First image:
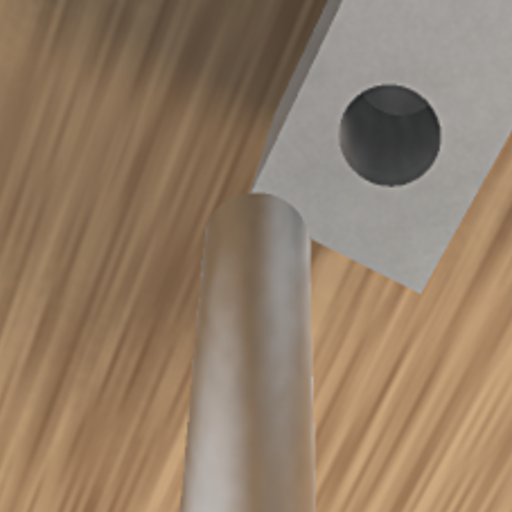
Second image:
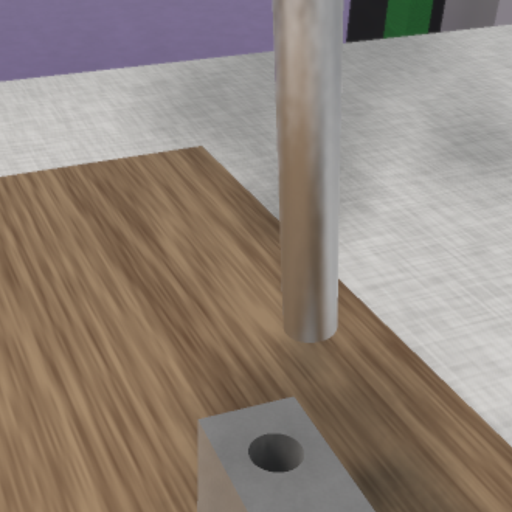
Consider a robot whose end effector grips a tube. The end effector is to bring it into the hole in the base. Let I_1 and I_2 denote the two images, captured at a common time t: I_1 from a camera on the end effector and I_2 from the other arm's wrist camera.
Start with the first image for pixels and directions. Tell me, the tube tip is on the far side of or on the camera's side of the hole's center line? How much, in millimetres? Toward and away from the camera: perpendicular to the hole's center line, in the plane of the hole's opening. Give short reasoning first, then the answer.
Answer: The first image: tip at [257, 242], hole at [389, 136]
The second image: tip at [310, 325], hole at [276, 452]
Let g be the gap along the axis, d the offset away from the first image's camera, and s the offset to the right in the first image
s ≈ -11.5 mm
In the first image it looks 12.5 mm out along the axis: 0.32 g + 0.94 d + 0.08 s = 12.5
In the second image it looks 25.9 mm out along the axis: 0.72 g + 0.52 d - 0.45 s = 25.9
Solving: g = 24.5 mm, d = 5.9 mm
Answer: Far side, 5.9 mm

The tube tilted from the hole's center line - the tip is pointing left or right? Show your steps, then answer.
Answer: Tip at [257, 242]
30 mm back along its center line: [252, 382]
If it were straight, that would be at [220, 370]
The difference has a component of 34.3 px right
At about 11.22 px/mm, that's 34.3 / 11.22 = 3.1 mm
Its back end leans asin(3.1 / 30) = 6° that way, so its tip points left
Answer: Left

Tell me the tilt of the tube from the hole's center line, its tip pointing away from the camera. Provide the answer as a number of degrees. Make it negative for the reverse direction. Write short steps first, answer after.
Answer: If it were straight, the tube would be seen about 23° from end-on
It's seen about 24° from end-on
Its back end leans 24 - 23 = 1° away from the camera, so its tip points towards the camera
Answer: -1
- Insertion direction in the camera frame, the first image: [0.04, -0.59, 0.81]
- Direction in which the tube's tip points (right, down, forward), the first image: [-0.06, -0.62, 0.78]
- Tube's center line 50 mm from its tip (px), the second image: [308, 85]
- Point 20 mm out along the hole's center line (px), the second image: [282, 377]
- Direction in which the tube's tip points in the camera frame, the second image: [0.08, 0.78, 0.62]
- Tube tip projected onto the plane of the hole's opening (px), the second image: [300, 416]
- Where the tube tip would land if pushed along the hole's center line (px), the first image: [280, 162]
